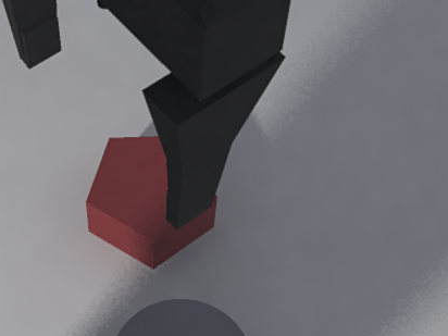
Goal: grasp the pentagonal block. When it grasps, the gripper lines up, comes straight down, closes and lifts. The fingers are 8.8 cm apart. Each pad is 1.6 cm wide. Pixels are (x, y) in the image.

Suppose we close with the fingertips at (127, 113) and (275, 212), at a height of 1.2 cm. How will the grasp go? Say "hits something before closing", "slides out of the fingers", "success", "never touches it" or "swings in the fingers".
slides out of the fingers
